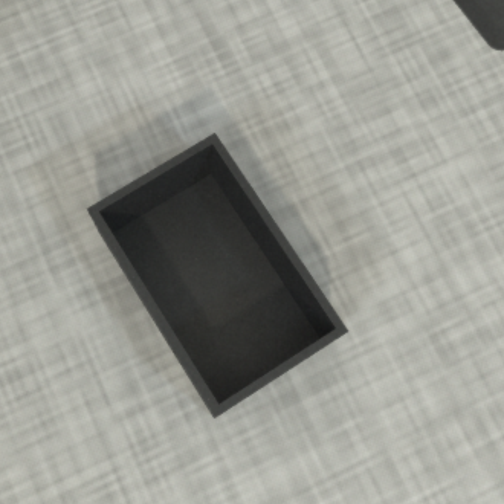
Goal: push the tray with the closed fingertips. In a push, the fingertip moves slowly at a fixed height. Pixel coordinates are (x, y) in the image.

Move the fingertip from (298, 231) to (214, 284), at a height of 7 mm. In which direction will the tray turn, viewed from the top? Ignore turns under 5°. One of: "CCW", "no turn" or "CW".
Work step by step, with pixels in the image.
In the image, it goes mostly left.
The center of mass is at (214, 280). Projected to the push's height, it's at (213, 284).
The push's line passes through the center of mass.
Pushing left, through the center of mass, slides it with almost no turn.
Answer: no turn
